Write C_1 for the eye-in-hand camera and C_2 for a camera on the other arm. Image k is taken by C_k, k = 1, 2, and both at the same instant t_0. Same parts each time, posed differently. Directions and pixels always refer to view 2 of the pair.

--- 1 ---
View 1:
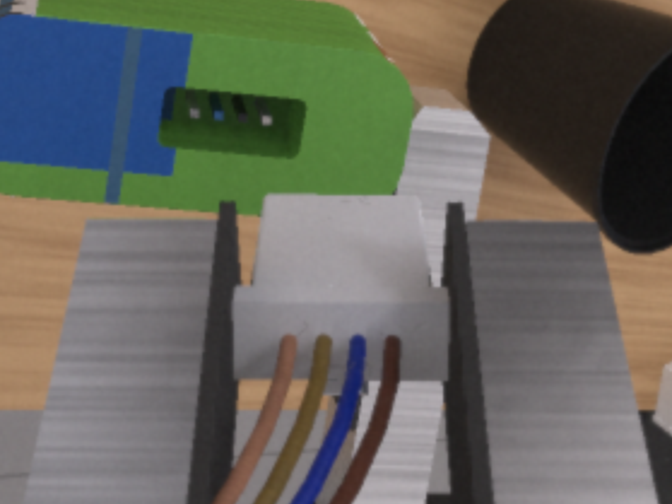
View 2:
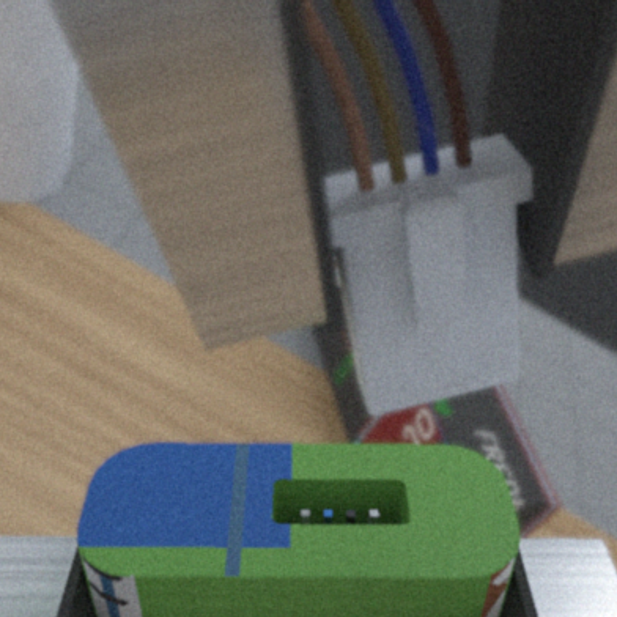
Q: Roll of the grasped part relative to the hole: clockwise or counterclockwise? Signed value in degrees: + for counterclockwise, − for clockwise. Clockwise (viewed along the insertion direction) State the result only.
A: 9

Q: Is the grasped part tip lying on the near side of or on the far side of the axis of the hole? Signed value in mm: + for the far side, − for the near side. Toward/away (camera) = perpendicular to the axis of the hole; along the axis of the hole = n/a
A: -0.5

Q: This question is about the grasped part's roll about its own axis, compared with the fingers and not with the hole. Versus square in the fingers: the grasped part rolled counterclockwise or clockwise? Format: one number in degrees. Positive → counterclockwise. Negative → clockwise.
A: 0

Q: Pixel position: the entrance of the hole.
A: (340, 501)

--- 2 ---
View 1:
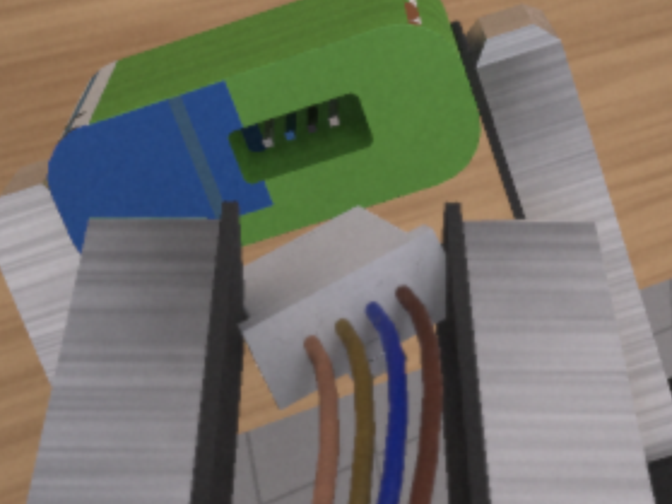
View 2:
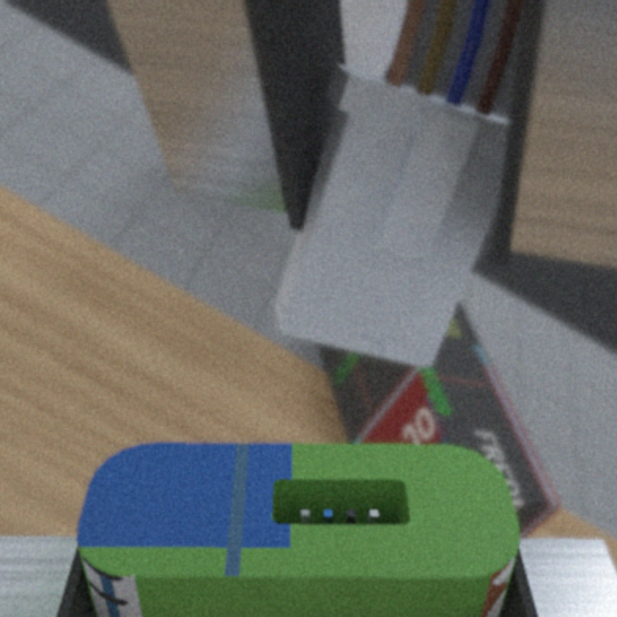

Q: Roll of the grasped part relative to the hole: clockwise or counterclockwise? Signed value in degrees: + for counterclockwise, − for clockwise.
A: 5

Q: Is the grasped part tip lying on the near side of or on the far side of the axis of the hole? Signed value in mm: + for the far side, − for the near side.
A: -1.9

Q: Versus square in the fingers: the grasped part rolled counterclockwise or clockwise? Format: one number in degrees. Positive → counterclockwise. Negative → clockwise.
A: 26

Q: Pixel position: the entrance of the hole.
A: (340, 501)

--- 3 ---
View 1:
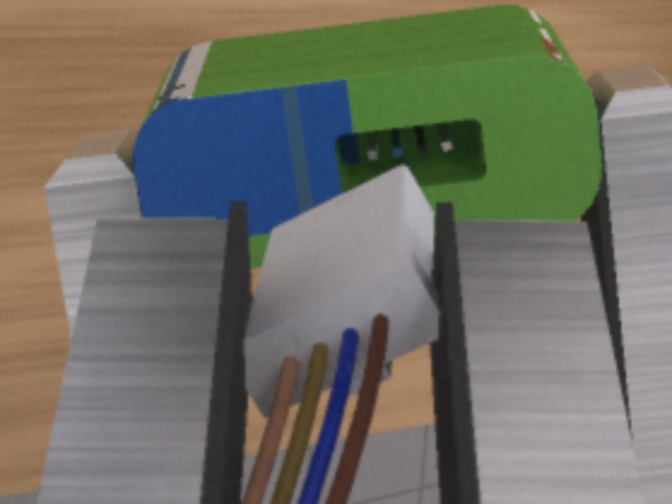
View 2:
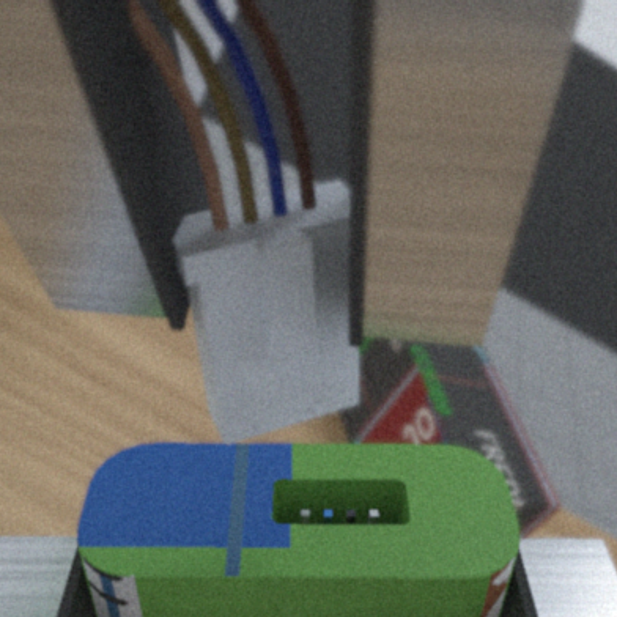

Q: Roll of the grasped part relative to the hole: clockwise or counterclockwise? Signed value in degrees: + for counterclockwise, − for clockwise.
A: 22

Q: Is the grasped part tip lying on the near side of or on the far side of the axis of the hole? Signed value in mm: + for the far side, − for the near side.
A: -0.2

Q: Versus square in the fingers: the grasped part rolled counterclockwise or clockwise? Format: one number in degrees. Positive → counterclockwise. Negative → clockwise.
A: 29

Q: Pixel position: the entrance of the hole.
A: (340, 501)

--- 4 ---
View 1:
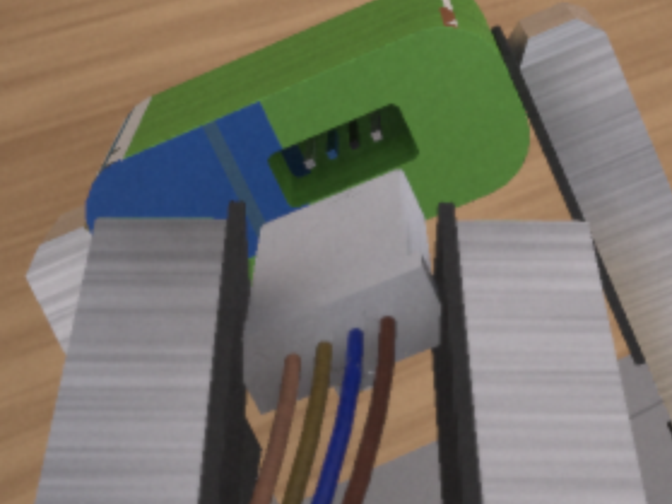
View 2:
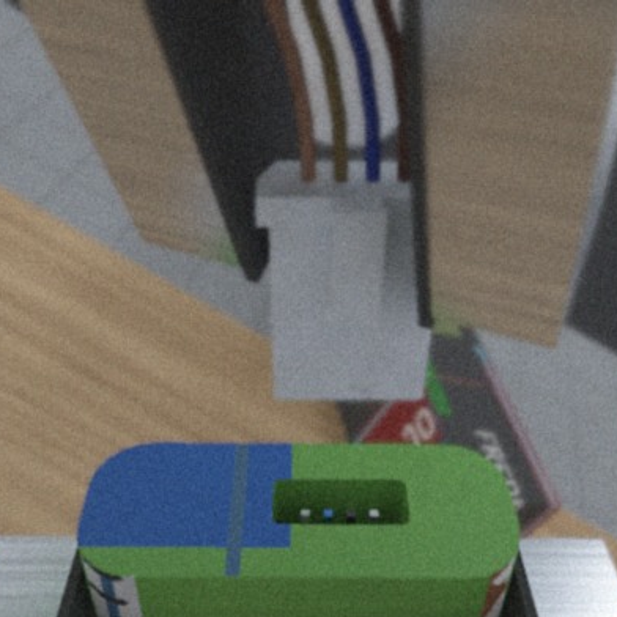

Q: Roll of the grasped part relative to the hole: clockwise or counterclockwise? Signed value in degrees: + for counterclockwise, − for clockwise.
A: 0

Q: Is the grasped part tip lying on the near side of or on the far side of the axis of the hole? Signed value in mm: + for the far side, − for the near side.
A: 0.1

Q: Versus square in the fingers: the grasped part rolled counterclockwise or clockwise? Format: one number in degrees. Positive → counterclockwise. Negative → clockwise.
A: 24

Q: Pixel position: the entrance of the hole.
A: (340, 501)

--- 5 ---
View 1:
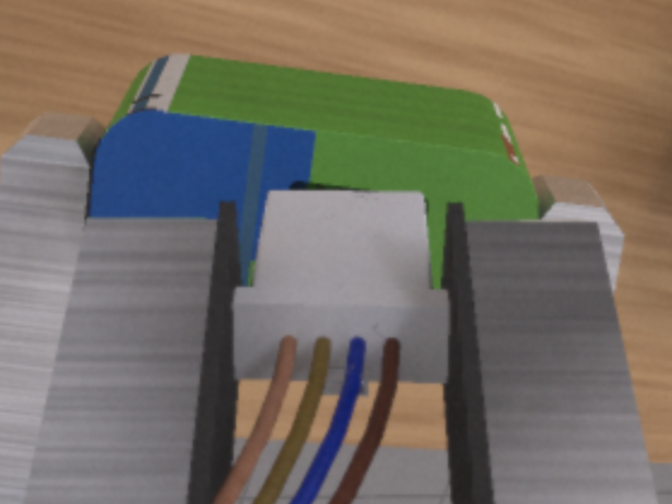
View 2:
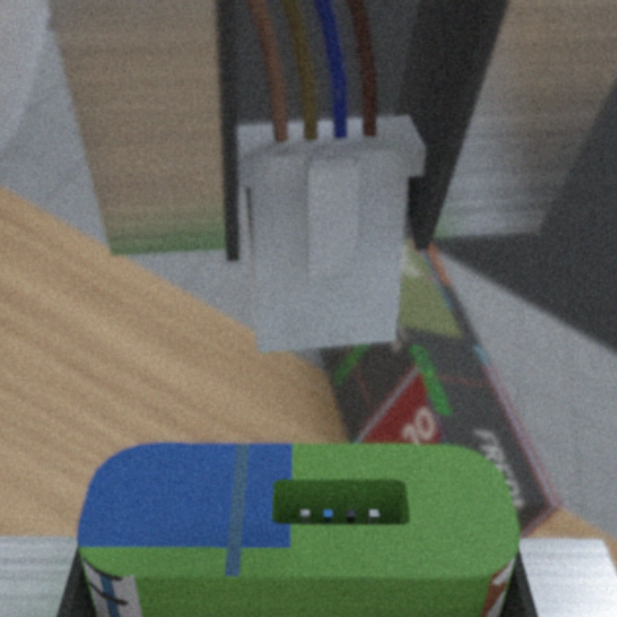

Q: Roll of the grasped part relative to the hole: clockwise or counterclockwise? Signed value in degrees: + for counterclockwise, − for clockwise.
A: 7

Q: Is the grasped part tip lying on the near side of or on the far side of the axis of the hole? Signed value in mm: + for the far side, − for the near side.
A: 5.7

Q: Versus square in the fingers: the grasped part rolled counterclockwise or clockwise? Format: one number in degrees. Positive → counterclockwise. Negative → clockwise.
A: 0

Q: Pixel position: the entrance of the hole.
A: (340, 501)
